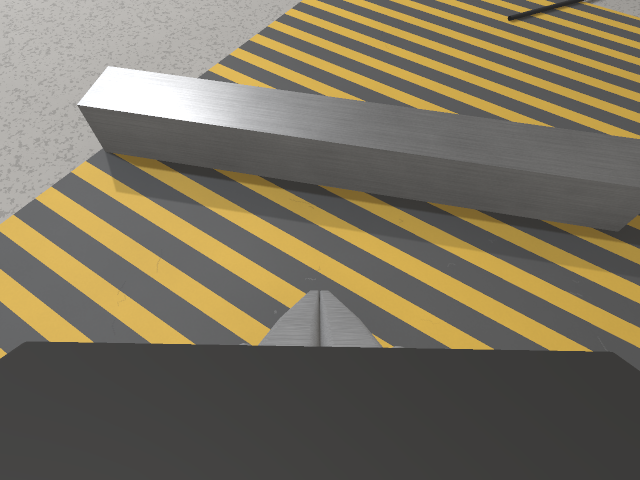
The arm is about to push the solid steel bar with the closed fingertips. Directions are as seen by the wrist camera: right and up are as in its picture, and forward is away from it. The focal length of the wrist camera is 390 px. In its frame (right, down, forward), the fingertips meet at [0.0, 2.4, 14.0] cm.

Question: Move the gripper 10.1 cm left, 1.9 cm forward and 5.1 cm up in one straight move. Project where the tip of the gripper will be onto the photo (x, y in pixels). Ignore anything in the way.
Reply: [70, 174]

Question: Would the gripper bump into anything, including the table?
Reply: No.
